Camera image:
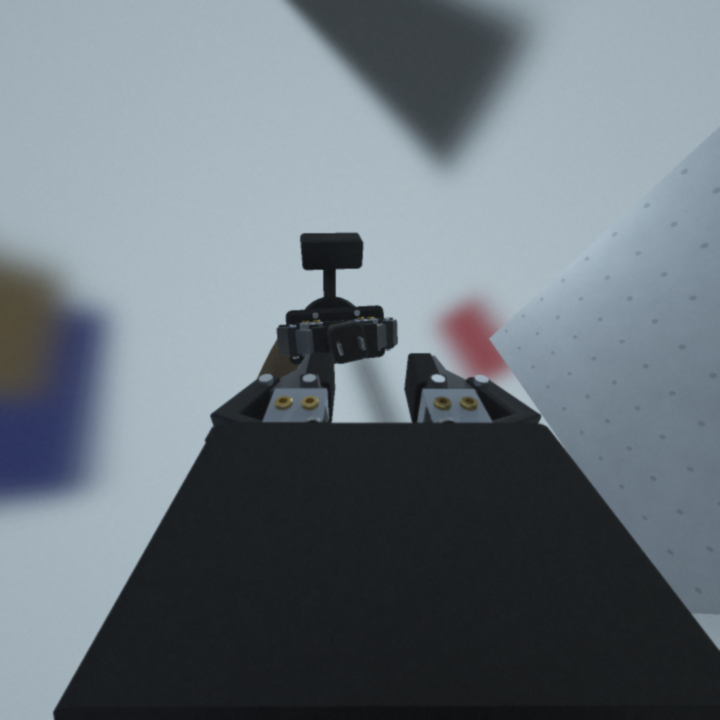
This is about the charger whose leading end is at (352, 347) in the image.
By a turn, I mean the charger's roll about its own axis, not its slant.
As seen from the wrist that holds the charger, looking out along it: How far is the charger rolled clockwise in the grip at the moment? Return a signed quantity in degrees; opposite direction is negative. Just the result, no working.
8

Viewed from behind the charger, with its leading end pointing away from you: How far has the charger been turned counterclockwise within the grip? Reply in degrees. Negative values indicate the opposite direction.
-8

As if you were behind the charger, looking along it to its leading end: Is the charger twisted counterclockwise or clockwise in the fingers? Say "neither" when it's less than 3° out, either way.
clockwise
